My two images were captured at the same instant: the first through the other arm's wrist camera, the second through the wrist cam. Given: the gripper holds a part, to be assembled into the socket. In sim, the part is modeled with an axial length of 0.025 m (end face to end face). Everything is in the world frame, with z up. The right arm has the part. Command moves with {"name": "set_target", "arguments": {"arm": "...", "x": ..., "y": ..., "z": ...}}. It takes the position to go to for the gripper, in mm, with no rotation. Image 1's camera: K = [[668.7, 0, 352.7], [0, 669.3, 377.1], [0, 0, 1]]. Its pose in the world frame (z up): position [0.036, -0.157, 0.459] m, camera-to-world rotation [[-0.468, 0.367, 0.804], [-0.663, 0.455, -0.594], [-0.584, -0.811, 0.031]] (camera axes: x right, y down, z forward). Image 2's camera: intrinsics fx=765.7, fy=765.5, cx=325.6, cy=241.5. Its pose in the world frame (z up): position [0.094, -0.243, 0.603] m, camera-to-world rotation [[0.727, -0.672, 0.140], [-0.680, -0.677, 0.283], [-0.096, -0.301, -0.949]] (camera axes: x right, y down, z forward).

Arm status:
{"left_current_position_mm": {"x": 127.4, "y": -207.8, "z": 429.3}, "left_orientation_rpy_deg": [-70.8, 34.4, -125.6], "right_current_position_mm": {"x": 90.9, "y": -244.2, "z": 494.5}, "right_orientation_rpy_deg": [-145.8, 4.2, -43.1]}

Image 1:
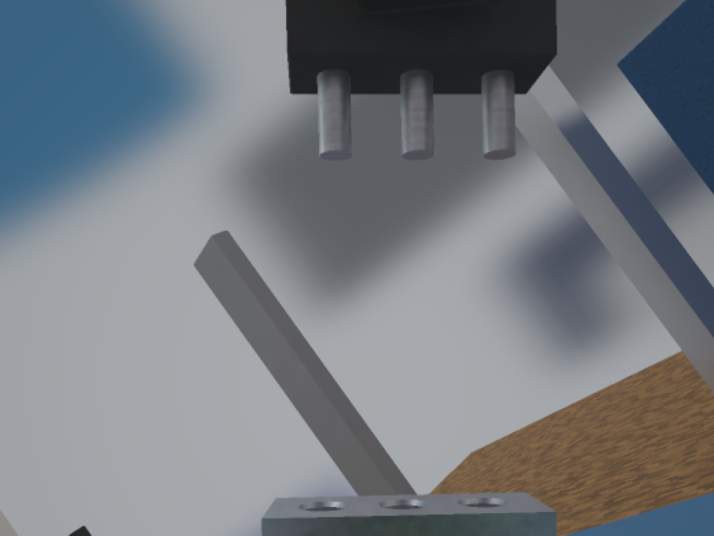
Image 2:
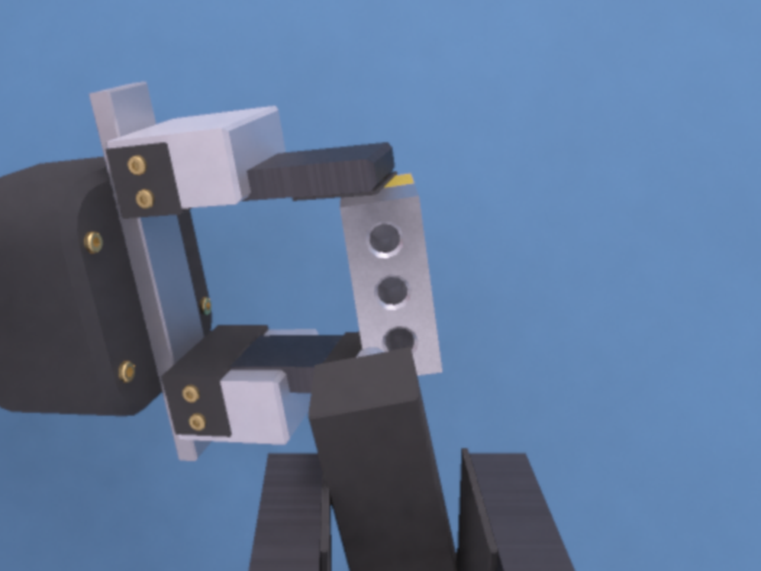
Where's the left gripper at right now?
{"x": 127.4, "y": -207.8, "z": 429.3}
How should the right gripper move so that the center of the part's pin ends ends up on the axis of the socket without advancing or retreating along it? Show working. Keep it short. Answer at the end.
Now at {"x": 90.9, "y": -244.2, "z": 494.5}
Move by {"x": 4.4, "y": -0.2, "z": 1.8}
x: 90.9 + 4.4 = 95.3
y: -244.2 - 0.2 = -244.4
z: 494.5 + 1.8 = 496.3
Final answer: {"name": "set_target", "arguments": {"arm": "right", "x": 95.3, "y": -244.4, "z": 496.3}}
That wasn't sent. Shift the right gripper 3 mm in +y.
{"name": "set_target", "arguments": {"arm": "right", "x": 90.9, "y": -241.2, "z": 494.5}}
